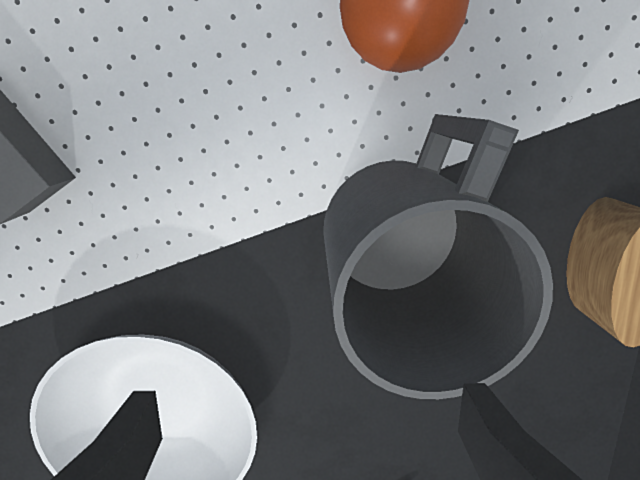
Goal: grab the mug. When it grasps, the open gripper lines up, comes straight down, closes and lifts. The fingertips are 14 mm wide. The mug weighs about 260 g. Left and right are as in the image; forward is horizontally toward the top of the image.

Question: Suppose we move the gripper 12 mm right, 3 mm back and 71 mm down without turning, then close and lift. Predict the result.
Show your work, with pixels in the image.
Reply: Open fingertips: (249, 296) and (430, 293)
Their height above the table: 90 mm
Way in: clear.
The fingers overlap it by 13 mm from their tips.
Width at the pads: 3 mm
Once gripped, the pads press on it head-on.
Weight: about 260 g
Center of mass: (412, 243), 42 mm horizontally from the middle of where it's gripped
The pads can hold that.
Answer: It's held firmly, and lifts cleanly.
